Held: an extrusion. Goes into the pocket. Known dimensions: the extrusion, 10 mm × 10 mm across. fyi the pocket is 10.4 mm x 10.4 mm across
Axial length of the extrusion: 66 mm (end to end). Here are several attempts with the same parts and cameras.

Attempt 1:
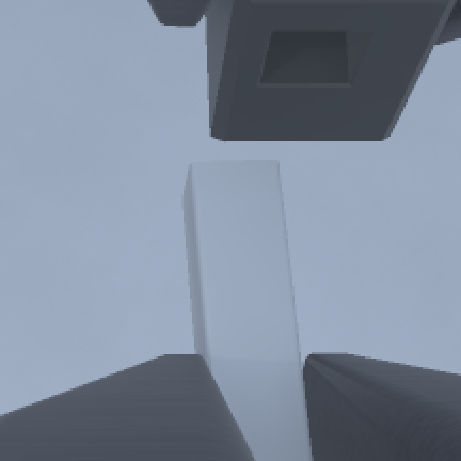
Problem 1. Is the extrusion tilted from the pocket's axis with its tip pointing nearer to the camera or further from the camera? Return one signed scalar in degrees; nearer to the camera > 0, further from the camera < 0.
1
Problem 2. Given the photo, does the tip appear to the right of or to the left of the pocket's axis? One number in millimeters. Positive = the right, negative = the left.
-10
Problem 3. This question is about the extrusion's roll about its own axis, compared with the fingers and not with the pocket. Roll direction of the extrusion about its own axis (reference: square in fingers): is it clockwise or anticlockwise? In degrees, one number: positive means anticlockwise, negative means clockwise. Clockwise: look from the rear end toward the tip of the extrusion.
-2
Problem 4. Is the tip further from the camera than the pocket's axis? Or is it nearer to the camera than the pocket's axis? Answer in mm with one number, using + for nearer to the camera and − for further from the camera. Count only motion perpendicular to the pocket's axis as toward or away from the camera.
-6
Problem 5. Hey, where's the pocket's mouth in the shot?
(312, 60)
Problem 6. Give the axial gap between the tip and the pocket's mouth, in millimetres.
11 mm

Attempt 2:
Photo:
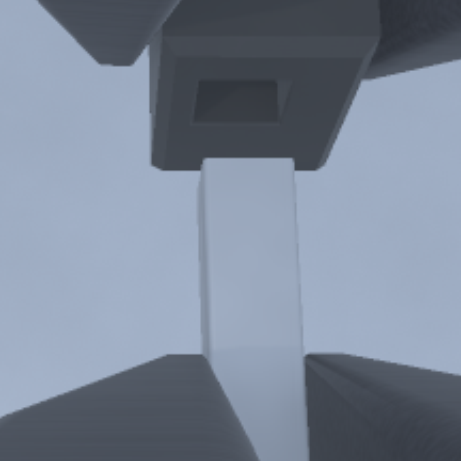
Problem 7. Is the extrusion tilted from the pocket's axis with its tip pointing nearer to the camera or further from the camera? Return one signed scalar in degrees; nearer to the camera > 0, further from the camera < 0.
0
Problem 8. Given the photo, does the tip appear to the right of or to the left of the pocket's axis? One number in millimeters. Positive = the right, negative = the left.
0
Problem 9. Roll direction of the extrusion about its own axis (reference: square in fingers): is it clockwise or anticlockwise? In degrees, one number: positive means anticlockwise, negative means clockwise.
0
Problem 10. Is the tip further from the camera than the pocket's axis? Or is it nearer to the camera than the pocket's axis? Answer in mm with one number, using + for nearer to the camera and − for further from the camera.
0
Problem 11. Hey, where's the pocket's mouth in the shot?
(240, 104)
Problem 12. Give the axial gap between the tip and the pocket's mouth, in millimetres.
9 mm

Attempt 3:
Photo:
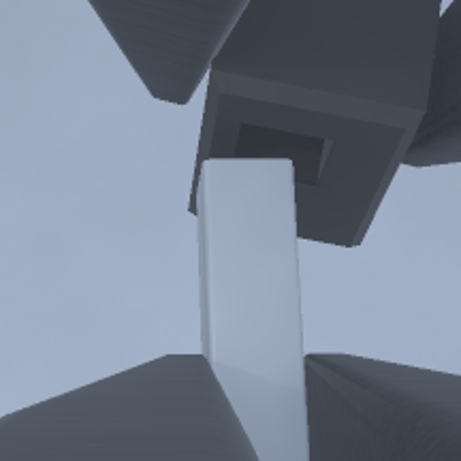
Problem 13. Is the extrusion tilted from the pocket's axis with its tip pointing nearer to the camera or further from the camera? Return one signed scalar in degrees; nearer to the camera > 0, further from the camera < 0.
4
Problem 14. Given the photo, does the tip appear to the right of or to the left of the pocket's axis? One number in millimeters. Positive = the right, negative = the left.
-4
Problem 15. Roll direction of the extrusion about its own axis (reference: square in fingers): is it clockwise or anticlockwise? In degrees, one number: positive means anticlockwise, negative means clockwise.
0
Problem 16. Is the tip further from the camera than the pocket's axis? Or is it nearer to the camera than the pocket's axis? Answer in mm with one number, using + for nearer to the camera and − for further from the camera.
1
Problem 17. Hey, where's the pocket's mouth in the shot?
(279, 157)
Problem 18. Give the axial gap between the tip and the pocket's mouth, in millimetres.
4 mm
